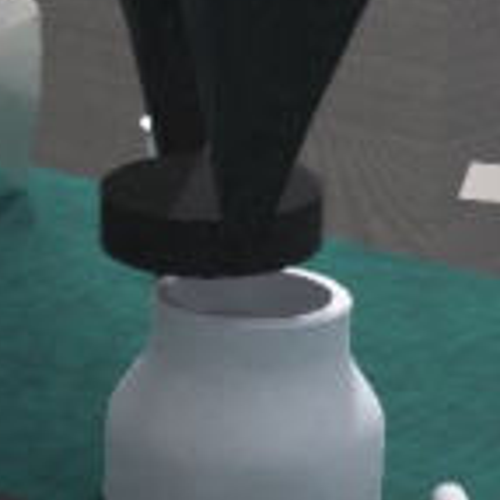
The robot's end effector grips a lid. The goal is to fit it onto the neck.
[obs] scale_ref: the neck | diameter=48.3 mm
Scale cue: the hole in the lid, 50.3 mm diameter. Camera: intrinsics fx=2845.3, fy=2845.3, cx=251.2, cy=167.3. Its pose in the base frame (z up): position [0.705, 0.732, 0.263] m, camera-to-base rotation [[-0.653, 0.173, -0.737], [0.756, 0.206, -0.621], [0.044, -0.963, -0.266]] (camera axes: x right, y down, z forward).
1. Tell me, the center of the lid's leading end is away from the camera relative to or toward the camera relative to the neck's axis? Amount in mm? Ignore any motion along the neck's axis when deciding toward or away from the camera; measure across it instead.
Hard to tell from this view: probably between 0.0 mm and 12.0 mm away. I'd look again from closer, or from another side.

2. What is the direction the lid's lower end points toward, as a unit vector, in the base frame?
[-0.06, 0.01, -1.00]

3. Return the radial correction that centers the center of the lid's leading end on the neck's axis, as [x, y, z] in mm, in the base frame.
[-4.8, 9.1, 0.0]

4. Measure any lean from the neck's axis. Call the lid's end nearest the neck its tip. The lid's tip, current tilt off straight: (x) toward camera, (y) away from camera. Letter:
y

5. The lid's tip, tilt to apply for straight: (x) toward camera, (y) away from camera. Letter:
x

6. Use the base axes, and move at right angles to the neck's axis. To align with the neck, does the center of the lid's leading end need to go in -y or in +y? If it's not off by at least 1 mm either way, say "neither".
+y

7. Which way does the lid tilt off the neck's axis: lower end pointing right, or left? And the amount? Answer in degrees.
2° right

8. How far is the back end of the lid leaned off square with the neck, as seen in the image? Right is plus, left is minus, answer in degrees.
-2°
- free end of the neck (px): (251, 292)
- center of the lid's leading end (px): (211, 241)
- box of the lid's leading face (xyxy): [100, 206, 322, 279]
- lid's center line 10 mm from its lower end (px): (211, 201)
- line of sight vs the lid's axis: 71°
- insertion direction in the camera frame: [-0.04, 0.96, 0.27]
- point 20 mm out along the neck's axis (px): (255, 212)
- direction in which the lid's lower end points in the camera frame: [0.00, 0.95, 0.30]
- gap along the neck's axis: 11.7 mm
